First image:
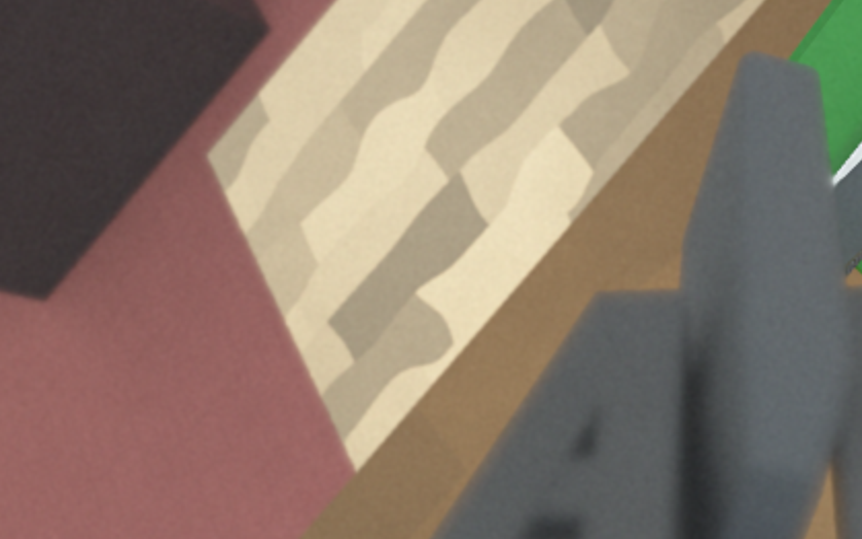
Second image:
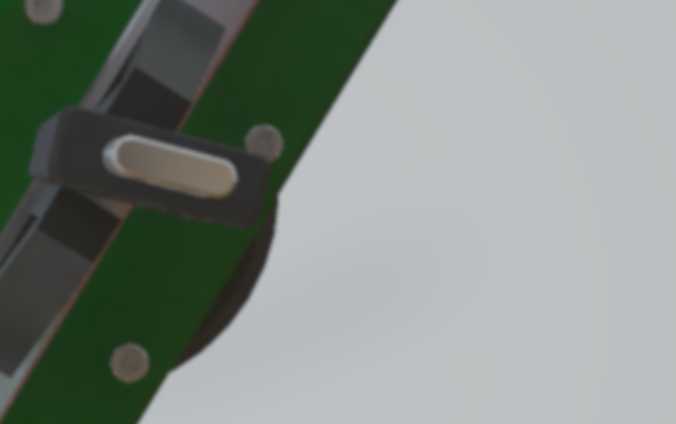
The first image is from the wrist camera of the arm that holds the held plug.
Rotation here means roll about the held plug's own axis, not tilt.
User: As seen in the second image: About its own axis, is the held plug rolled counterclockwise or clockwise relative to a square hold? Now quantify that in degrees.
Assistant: Counterclockwise, 17 deg

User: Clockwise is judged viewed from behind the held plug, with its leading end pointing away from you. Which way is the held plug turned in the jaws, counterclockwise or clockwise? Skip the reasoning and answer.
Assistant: Clockwise

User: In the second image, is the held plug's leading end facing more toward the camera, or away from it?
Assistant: Toward
